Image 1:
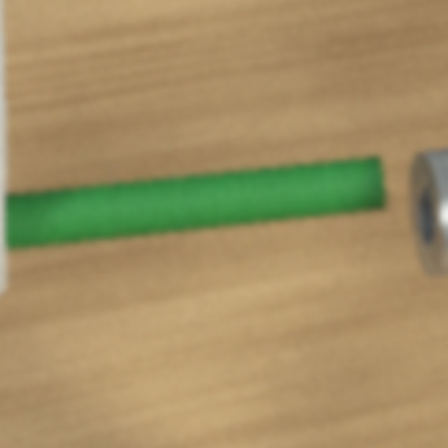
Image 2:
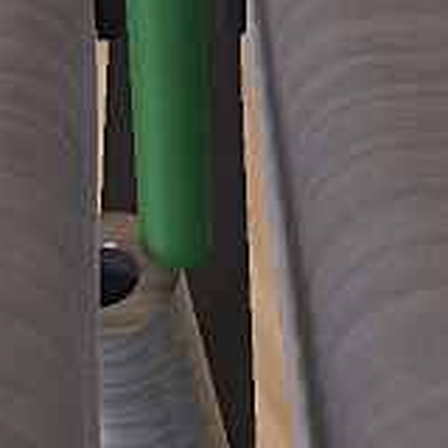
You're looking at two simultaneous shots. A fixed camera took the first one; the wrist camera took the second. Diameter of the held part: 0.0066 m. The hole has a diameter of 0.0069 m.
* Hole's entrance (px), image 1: (425, 214)
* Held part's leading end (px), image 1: (383, 182)
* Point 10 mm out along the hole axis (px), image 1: (341, 224)
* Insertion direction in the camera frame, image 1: [0.93, -0.09, 0.37]
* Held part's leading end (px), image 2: (176, 242)
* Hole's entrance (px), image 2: (101, 274)
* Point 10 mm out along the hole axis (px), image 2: (80, 200)
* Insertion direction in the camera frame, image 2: [0.21, 0.81, 0.55]
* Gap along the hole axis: 3.1 mm
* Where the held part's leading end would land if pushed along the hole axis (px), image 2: (182, 264)
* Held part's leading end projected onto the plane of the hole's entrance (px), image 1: (408, 180)
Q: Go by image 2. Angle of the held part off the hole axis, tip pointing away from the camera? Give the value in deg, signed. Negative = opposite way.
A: -4
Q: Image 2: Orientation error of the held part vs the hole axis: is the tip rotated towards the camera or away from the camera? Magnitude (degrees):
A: 4° towards
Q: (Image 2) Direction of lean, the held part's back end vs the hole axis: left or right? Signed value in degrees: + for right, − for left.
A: 9
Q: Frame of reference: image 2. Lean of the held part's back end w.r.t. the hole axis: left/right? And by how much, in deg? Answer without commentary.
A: 9° right
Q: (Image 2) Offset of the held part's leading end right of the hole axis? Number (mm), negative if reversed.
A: 7.4
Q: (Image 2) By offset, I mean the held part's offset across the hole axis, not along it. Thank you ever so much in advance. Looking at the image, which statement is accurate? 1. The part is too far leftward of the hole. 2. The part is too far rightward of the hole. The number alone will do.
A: 2
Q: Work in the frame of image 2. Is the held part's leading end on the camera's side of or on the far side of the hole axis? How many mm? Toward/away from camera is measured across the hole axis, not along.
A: 1.5 mm to the camera's side
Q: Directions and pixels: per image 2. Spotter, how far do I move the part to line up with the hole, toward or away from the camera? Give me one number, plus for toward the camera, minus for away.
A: -1.5 mm
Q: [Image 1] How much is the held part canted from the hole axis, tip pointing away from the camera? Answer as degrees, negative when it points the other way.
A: -10
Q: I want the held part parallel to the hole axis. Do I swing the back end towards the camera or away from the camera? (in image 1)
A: Towards
